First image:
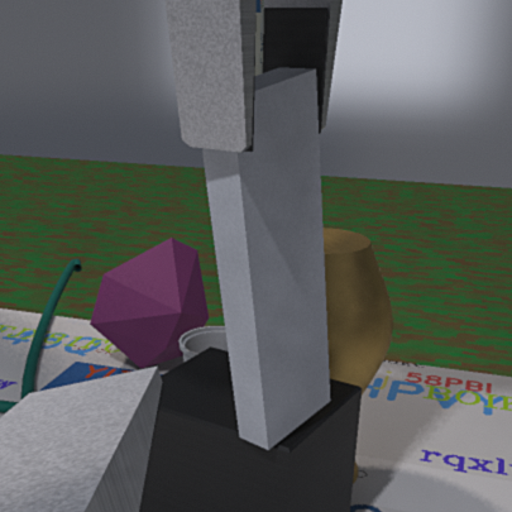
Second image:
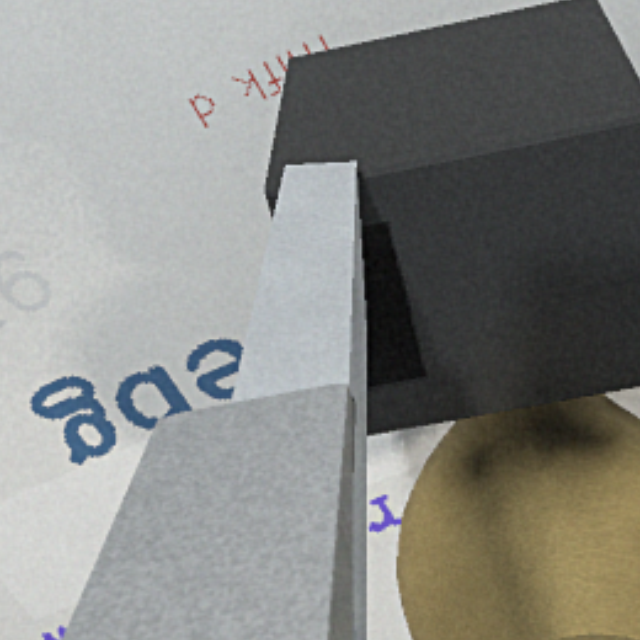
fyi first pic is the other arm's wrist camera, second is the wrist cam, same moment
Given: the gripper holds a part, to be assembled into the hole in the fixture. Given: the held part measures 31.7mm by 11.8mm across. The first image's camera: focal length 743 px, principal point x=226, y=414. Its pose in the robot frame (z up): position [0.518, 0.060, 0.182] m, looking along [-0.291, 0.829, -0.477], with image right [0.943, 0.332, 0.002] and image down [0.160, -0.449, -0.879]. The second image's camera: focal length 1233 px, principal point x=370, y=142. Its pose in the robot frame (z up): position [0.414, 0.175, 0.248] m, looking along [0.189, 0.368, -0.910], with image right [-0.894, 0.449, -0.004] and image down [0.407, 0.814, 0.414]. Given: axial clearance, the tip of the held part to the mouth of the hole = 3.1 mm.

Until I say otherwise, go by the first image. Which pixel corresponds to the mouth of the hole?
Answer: x=294, y=405
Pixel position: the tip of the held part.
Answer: x=286, y=418
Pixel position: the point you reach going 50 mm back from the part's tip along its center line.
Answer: x=273, y=274
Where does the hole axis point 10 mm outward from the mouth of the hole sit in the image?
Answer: x=295, y=379
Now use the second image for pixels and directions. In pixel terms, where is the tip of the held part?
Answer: x=327, y=253
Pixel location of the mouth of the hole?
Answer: x=372, y=310
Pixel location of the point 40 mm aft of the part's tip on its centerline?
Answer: x=317, y=356
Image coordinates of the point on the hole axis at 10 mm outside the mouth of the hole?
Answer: x=372, y=342
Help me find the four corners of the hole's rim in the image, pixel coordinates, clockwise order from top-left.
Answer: x=316, y=237, x=387, y=223, x=425, y=378, x=359, y=390
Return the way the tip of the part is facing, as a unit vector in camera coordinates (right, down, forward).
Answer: [0.00, -0.27, 0.96]
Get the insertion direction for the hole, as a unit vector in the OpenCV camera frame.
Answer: [0.00, -0.41, 0.91]
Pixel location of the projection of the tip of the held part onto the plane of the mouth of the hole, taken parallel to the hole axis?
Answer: x=327, y=244
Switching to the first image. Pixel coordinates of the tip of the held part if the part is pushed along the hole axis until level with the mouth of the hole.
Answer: x=285, y=427
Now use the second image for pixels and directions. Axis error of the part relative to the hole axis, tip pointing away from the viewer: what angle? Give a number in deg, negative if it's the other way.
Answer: 9
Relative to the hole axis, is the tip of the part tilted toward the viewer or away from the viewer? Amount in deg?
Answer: away, 9 deg
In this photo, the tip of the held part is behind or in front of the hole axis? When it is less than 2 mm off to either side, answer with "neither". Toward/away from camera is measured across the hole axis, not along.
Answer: in front
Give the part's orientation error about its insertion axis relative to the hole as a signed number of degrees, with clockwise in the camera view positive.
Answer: 10°
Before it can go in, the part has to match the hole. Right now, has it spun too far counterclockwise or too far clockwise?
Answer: clockwise
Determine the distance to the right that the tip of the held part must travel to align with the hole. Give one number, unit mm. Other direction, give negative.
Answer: 8.2
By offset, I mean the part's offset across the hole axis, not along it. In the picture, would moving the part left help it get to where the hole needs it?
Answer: No
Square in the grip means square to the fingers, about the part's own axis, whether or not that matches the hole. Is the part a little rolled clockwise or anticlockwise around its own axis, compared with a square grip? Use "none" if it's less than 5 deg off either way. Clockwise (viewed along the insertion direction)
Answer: clockwise
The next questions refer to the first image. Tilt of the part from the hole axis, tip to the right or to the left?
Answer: right
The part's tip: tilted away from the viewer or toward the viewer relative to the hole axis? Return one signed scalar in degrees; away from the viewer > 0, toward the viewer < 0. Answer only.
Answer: 7
